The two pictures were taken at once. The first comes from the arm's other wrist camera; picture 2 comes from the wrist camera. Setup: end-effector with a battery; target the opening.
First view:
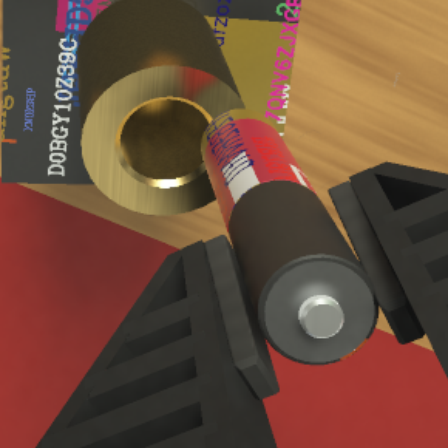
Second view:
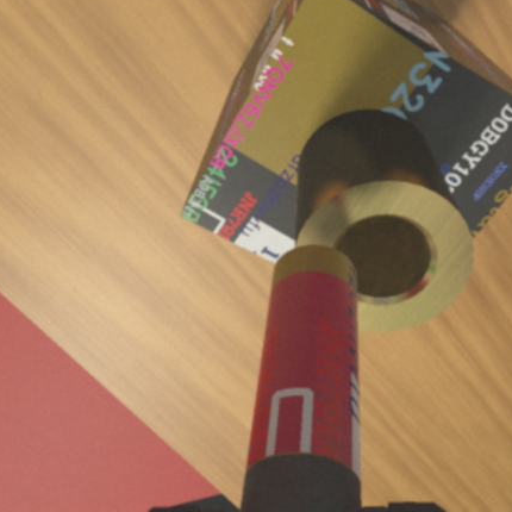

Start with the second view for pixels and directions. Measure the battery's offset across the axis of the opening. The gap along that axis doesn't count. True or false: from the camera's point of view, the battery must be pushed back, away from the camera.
True
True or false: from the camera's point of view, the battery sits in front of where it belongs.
True
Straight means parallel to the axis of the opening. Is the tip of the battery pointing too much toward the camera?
Yes
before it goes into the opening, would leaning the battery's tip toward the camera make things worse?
yes
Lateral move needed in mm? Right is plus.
9.0 mm
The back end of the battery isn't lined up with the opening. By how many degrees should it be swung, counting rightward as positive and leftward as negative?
+4°
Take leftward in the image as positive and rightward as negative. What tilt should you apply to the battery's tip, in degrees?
4°
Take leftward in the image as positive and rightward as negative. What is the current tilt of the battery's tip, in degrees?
-4°
